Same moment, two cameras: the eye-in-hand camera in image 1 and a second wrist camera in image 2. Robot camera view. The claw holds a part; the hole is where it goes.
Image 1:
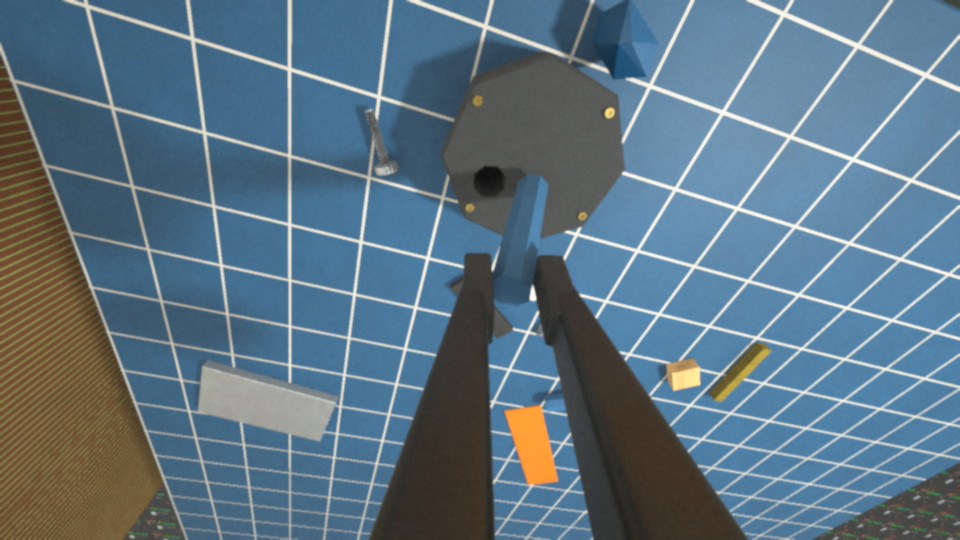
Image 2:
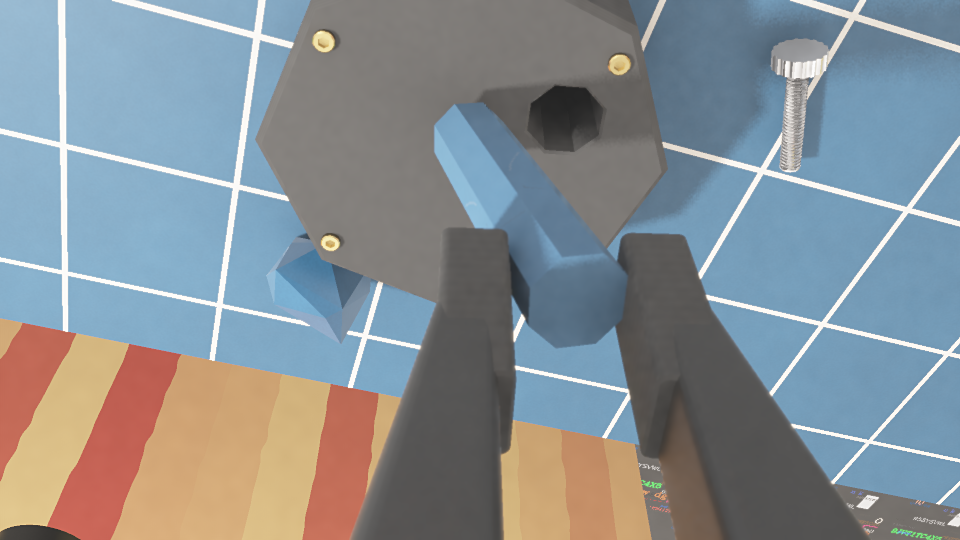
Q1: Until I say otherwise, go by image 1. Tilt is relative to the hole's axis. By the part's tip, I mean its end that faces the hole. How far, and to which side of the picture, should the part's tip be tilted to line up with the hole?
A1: 16° to the left

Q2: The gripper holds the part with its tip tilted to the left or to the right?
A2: The tip is tilted to the right.

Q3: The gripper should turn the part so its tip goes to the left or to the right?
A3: So the tip goes to the left.

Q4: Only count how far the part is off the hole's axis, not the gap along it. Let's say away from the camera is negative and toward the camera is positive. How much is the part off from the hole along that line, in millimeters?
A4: -7.1 mm

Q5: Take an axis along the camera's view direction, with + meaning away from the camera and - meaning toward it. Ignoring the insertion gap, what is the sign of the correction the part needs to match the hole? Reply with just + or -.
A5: -

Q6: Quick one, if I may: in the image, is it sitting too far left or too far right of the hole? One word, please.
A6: right

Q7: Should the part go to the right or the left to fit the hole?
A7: It should go to the left.

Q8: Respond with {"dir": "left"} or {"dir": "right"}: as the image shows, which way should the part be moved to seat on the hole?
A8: {"dir": "left"}

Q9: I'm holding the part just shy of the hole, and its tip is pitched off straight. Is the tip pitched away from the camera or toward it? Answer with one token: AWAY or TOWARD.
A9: TOWARD

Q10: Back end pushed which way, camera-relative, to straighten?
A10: Toward the camera.

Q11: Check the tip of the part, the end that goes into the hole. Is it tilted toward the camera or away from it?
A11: Toward the camera
